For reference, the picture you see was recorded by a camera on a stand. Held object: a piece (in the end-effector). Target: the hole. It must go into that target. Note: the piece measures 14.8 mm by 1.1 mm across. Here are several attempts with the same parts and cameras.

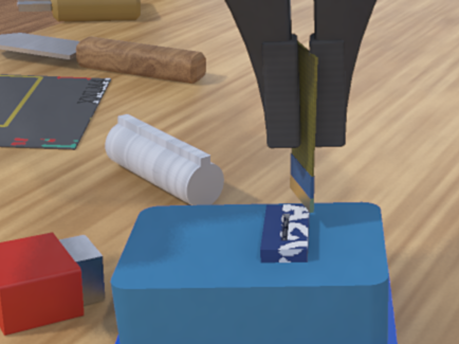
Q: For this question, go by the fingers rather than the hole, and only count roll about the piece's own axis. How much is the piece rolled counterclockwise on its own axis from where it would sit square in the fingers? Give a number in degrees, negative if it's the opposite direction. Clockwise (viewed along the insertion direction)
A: 22
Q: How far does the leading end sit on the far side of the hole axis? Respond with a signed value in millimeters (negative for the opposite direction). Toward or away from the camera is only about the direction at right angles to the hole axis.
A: 10.8
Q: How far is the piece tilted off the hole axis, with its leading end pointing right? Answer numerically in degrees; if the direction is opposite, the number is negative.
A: -3
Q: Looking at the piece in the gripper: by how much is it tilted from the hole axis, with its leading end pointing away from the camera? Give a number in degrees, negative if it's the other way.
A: 3

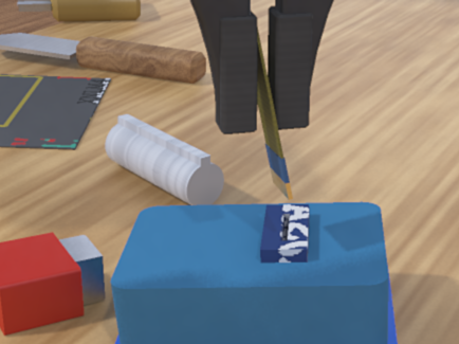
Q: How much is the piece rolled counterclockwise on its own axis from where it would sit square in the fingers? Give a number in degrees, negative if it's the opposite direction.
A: -1
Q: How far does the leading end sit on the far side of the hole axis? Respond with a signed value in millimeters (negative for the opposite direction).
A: -4.6
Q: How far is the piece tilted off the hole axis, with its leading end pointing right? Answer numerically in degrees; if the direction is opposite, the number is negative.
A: 8
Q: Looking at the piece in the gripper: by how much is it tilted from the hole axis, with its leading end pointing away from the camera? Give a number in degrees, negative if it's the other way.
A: -5

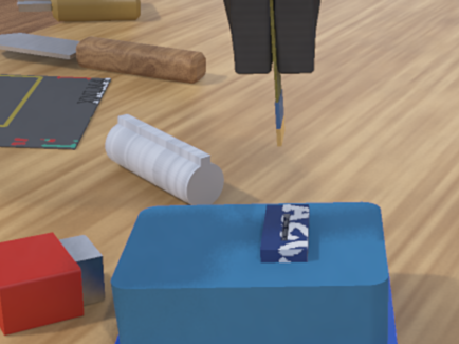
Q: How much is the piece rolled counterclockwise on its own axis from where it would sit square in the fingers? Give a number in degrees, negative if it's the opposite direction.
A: 0
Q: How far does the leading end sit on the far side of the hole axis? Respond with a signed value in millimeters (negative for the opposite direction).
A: -2.6
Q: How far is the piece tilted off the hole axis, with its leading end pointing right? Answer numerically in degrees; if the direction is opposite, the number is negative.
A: 1
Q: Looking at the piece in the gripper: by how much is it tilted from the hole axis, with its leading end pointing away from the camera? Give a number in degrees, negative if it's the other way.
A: -7

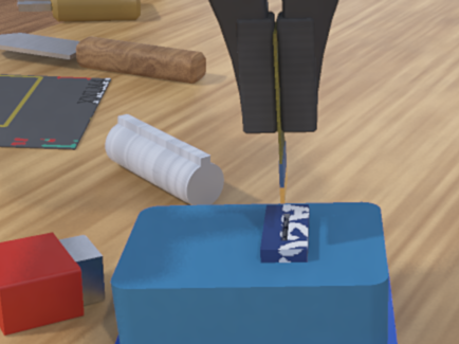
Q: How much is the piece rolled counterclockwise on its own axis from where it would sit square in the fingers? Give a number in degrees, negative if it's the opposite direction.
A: 0
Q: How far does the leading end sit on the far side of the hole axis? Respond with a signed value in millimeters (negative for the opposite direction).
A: 0.0
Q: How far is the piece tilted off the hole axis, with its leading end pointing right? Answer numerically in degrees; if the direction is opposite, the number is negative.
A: 0
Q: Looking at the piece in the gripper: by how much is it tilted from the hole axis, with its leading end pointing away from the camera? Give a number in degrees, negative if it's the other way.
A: 0

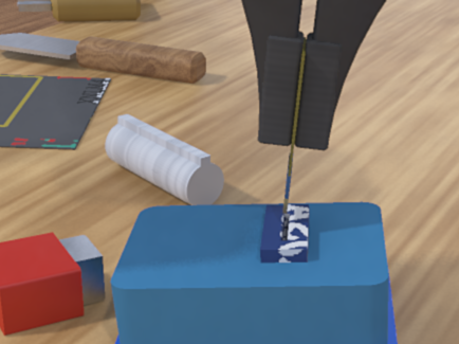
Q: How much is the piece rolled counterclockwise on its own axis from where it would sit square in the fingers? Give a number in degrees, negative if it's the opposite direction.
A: 0
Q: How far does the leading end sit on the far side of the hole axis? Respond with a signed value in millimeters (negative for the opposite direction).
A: 7.7
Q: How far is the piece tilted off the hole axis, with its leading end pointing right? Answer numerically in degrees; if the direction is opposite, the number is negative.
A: -8
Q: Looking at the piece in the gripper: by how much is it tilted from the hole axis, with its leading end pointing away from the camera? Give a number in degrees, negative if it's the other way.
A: 1

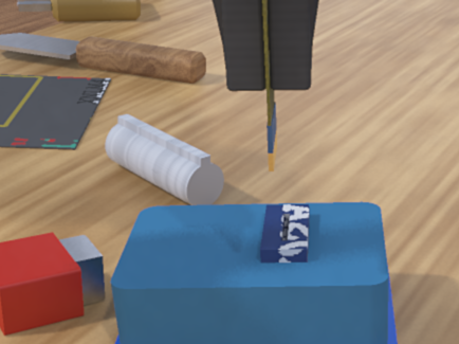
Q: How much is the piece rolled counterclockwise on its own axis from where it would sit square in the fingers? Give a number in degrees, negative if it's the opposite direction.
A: 0
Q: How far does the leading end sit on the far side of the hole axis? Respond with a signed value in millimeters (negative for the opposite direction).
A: -18.9
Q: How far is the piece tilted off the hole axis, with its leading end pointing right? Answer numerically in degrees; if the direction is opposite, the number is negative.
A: -1
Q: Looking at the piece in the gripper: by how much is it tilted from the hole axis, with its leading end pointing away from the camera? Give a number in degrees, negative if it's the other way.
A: 0

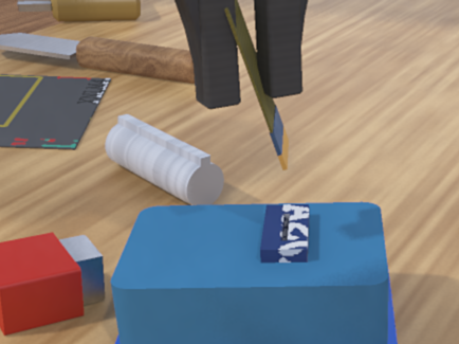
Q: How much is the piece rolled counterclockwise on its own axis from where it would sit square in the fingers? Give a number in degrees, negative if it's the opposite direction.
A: -29
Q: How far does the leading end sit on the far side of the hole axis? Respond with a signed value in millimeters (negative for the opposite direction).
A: 1.6
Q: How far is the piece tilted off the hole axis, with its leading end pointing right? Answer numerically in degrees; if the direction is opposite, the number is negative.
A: 16
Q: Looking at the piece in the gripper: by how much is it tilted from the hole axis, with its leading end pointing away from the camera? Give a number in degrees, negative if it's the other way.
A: 5

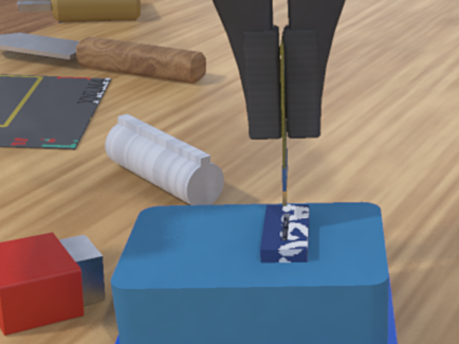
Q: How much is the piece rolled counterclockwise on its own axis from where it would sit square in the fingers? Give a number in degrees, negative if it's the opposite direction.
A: 0
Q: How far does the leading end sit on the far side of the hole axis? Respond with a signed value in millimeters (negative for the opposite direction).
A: 10.6
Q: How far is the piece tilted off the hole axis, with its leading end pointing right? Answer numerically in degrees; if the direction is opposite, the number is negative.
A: -1
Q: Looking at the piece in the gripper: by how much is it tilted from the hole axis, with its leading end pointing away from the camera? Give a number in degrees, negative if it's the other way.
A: -2
